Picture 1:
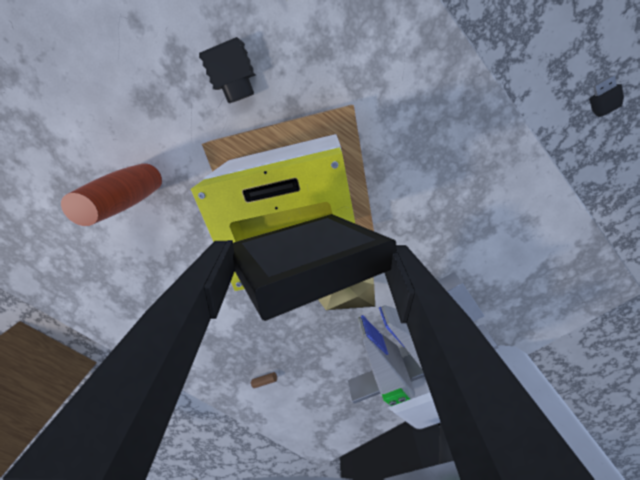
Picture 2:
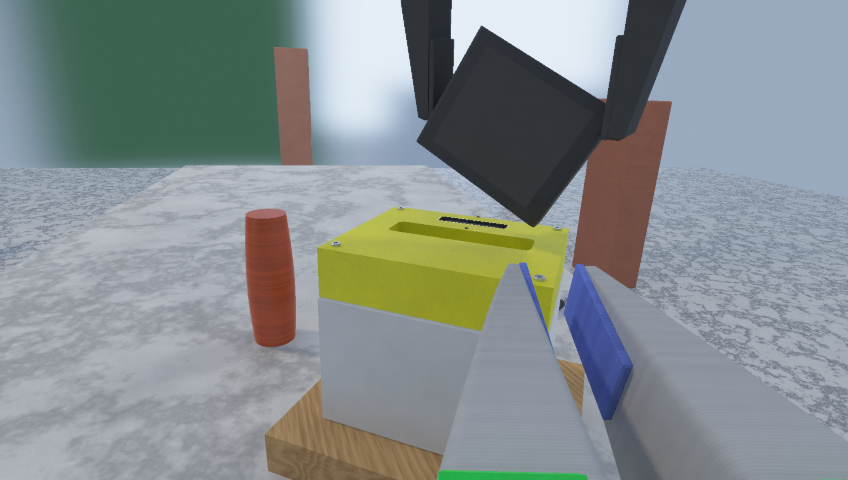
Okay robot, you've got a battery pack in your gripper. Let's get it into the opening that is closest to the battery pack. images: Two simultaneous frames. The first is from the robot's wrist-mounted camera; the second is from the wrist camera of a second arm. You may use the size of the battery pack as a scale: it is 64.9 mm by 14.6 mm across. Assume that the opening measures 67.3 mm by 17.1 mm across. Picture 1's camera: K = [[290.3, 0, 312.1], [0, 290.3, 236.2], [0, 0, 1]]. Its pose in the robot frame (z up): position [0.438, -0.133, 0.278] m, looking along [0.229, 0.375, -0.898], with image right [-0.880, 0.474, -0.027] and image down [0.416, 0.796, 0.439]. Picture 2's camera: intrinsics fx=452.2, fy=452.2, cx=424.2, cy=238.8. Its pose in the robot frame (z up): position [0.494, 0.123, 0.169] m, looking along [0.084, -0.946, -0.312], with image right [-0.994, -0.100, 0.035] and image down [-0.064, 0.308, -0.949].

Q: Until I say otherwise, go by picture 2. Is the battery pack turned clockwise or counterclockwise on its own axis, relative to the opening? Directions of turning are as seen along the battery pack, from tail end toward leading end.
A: clockwise

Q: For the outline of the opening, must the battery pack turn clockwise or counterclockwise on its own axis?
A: counterclockwise

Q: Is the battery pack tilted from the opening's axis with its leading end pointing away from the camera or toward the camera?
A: away

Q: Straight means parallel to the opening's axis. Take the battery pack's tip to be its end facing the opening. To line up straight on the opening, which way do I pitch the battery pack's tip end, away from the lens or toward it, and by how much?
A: Toward the lens, 6.7°

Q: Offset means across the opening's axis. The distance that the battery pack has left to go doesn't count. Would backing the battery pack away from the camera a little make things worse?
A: No

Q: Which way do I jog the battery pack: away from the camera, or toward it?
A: away

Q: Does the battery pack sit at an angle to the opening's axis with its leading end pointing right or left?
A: left

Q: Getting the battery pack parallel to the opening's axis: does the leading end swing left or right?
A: right

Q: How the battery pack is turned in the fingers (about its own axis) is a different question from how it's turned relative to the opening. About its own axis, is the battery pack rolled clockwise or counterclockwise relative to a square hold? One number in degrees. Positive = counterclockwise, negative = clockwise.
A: +10.4
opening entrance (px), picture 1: [281, 224]
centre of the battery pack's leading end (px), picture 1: [286, 239]
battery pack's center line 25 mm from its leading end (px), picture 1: [304, 254]
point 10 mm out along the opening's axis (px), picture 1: [279, 230]
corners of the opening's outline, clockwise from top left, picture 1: [227, 222], [329, 200], [335, 225], [236, 245]
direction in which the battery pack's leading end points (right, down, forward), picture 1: [-0.44, -0.27, 0.85]
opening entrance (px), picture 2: [459, 234]
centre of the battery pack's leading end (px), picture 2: [477, 181]
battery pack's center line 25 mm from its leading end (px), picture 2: [508, 132]
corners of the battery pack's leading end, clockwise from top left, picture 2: [414, 140], [428, 140], [540, 222], [532, 228]
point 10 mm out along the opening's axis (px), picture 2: [461, 213]
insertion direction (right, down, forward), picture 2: [-0.03, 0.95, 0.31]
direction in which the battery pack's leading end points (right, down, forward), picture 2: [-0.49, 0.77, 0.41]
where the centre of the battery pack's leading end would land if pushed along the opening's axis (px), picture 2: [473, 236]
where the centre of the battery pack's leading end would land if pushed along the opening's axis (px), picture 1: [290, 221]
